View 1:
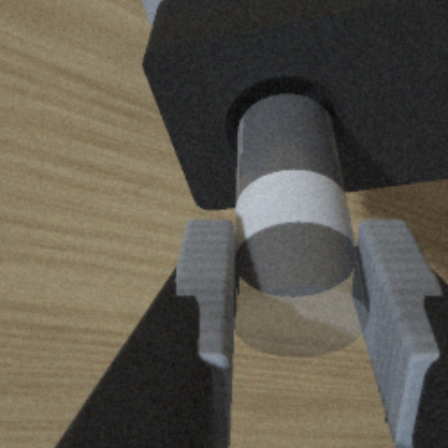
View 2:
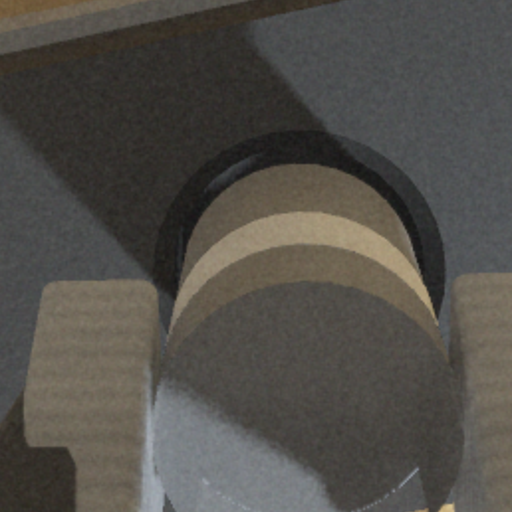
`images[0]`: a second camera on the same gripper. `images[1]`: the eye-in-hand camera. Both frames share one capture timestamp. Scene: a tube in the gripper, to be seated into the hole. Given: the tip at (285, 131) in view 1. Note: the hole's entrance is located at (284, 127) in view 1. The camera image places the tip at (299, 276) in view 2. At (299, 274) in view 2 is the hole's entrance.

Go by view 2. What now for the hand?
It's lined up and straight, so slide it straight in.
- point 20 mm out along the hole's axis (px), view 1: (289, 183)
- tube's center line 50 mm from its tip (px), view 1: (299, 306)
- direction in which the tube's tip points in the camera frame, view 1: [0.00, -0.70, 0.71]
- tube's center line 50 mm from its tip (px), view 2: (307, 419)
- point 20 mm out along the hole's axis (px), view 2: (302, 322)
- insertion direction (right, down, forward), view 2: [-0.01, -0.24, 0.97]
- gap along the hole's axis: 1.3 mm
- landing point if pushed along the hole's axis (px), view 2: (299, 273)
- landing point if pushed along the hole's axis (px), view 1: (284, 128)
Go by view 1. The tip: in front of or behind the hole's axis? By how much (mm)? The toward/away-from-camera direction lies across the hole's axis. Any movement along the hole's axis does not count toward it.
behind, 0.1 mm
